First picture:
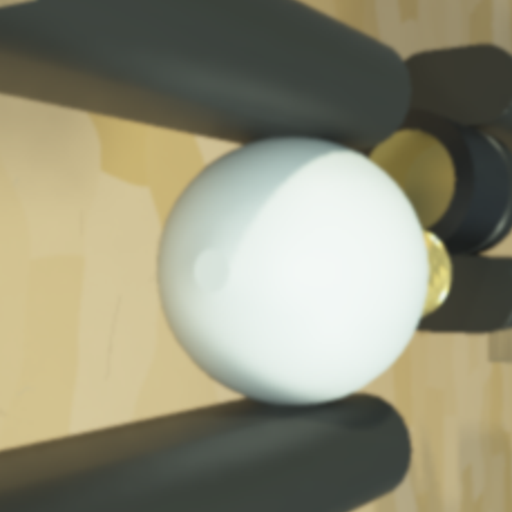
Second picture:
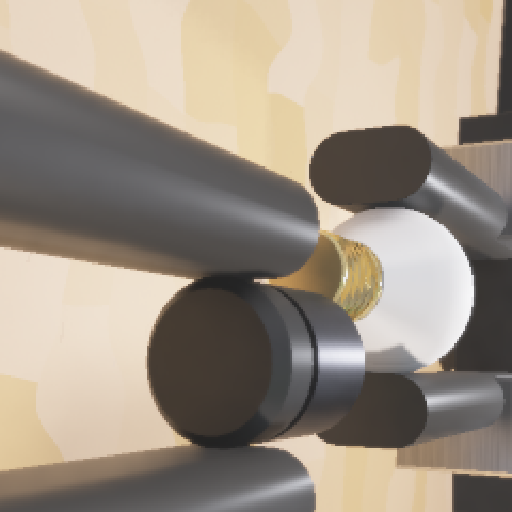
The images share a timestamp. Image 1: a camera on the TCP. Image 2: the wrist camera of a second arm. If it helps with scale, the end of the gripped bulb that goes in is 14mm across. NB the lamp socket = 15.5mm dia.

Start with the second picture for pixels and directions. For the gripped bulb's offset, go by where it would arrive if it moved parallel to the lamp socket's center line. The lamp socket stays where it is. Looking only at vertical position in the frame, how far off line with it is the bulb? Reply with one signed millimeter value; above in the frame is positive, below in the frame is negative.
+13.8 mm
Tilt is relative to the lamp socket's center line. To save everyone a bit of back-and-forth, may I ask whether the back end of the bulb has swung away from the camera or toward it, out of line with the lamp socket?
Toward
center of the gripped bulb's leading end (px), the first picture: (410, 273)
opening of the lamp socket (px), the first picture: (407, 181)
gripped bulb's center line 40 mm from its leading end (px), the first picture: (255, 271)
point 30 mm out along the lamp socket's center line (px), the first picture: (294, 158)
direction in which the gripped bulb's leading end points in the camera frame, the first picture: [0.41, -0.03, 0.91]
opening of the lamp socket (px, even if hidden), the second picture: (298, 363)
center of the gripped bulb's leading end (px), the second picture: (304, 272)
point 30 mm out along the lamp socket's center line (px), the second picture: (374, 364)
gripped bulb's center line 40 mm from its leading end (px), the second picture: (404, 295)
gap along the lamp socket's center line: 0.4 mm
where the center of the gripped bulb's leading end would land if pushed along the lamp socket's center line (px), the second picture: (303, 272)
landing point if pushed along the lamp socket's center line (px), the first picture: (411, 273)
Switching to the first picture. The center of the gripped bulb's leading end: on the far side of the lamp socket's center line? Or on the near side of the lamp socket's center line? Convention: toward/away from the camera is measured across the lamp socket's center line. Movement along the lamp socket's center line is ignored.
near side
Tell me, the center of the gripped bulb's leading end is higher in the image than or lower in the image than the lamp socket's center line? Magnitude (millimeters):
lower, 13.6 mm
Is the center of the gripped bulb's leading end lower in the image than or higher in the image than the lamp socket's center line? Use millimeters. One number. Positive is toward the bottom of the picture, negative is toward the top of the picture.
13.6
